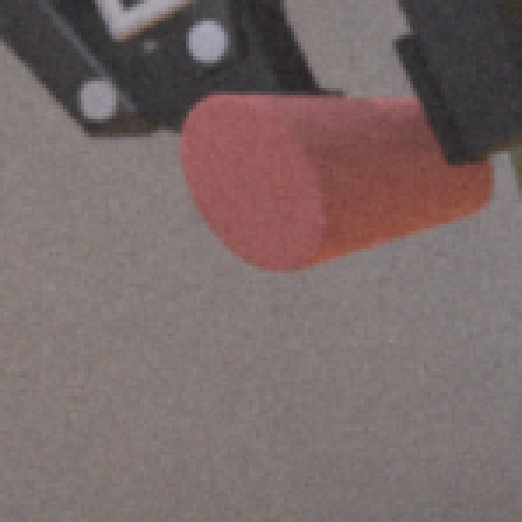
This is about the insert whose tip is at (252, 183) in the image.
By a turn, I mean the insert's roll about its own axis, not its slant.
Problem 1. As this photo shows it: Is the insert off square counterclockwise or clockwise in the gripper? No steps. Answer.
counterclockwise
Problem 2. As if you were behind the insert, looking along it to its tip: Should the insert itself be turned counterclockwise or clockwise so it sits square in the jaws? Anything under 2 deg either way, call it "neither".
counterclockwise
